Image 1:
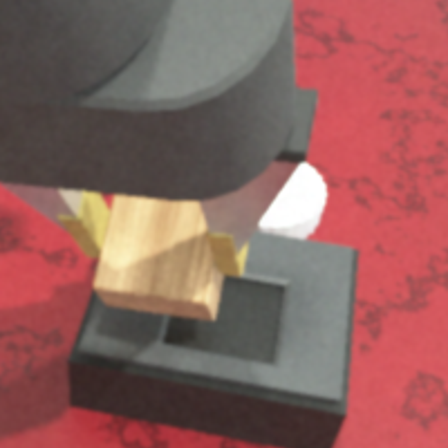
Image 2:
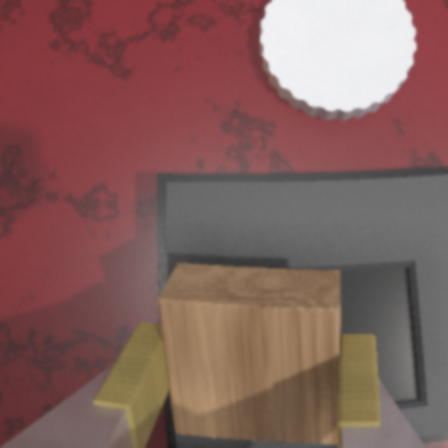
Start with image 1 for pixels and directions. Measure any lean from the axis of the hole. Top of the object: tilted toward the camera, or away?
Toward
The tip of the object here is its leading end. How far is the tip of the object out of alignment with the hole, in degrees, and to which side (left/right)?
10 degrees, right
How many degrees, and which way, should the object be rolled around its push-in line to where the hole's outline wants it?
2° counterclockwise.
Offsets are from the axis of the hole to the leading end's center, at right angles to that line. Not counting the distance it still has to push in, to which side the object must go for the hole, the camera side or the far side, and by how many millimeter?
To the camera side, 6.0 mm.
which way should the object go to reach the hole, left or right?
right
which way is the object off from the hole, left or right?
left
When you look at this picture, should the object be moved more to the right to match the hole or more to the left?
right
